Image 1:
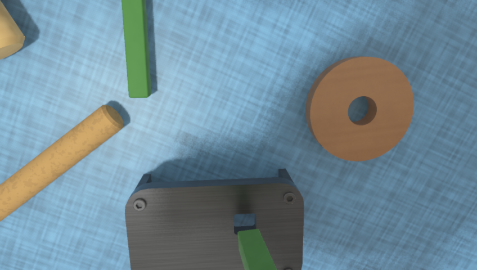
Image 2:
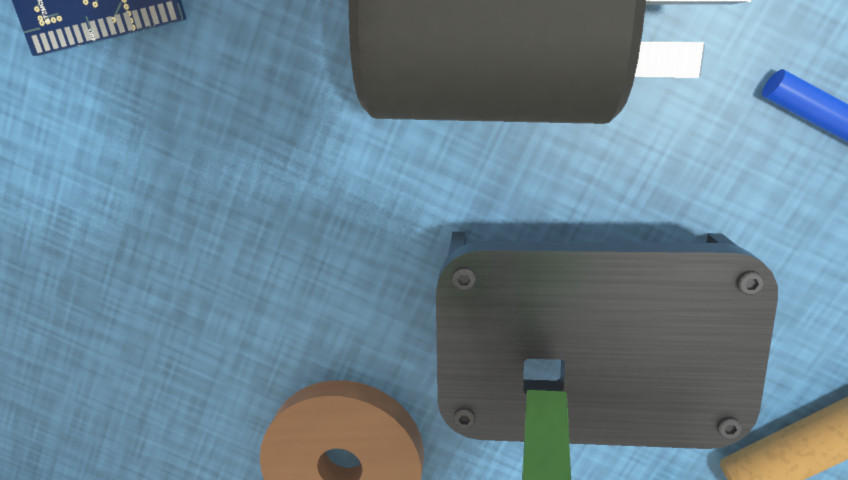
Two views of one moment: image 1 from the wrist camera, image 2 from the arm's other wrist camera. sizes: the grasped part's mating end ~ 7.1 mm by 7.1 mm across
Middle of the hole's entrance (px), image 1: (245,224)
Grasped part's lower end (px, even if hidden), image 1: (248,239)
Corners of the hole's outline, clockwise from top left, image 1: (233,214), (256,213), (256,233), (234,234)
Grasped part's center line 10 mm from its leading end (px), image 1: (254,255)
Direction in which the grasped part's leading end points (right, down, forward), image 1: [-0.15, -0.21, 0.97]
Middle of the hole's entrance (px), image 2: (543,377)
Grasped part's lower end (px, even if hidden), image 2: (546,406)
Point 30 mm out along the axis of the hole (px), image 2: (561,477)
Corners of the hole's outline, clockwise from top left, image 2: (524,358), (565,359), (563,395), (523,394)
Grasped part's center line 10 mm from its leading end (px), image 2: (546,440)
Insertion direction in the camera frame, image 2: [0.09, -0.30, 0.95]
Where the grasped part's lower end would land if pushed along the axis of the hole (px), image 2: (541,377)
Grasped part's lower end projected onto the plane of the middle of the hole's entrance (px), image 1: (246,223)
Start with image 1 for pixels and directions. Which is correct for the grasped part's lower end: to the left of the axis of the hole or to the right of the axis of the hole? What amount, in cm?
Right, 0.04 cm
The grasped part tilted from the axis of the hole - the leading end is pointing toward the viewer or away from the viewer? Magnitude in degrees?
Away, 1°
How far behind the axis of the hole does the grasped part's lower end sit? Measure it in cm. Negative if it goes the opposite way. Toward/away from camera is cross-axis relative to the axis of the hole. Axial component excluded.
0.00
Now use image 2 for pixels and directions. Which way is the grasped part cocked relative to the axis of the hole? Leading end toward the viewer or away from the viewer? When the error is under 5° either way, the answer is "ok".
ok
